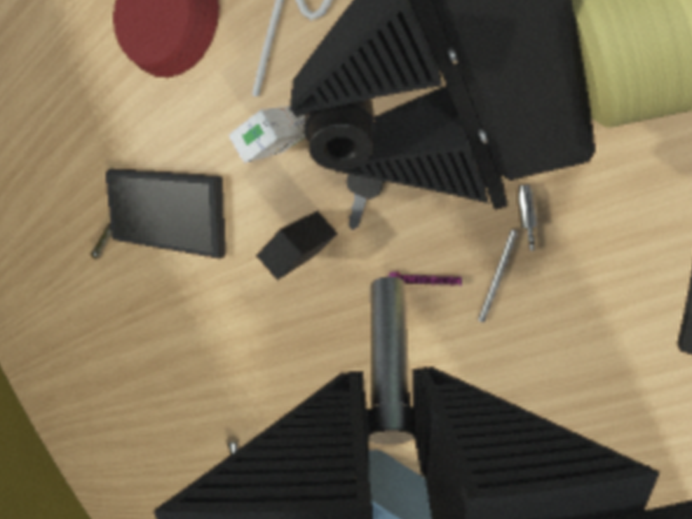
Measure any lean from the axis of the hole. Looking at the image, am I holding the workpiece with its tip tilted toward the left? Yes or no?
No
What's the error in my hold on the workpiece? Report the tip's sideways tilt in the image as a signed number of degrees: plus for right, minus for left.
3°
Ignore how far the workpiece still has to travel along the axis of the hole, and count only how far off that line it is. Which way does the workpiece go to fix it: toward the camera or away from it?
Away from the camera, 7.5 mm.
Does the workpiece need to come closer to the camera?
No.
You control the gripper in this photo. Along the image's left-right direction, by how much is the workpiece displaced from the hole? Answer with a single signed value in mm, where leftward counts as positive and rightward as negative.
-10.1 mm
